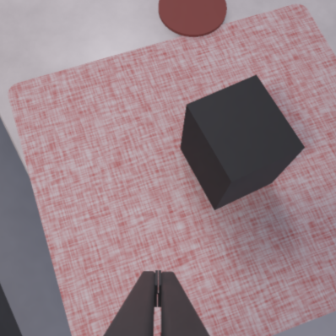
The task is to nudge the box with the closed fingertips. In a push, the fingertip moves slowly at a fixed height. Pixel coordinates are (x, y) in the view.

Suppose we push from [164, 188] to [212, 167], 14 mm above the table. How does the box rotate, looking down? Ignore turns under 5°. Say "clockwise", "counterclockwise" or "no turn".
no turn
